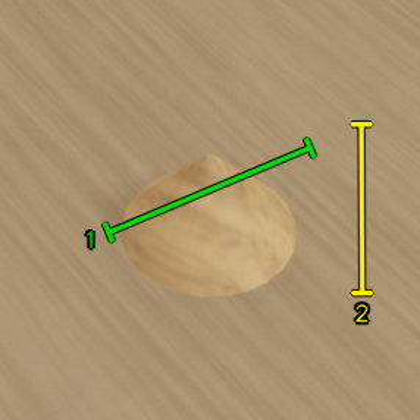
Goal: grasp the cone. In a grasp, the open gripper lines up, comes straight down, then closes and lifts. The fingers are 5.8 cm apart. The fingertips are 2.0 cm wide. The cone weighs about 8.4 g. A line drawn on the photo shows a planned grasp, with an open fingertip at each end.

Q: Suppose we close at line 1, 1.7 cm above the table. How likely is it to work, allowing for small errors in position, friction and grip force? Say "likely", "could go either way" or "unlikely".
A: unlikely
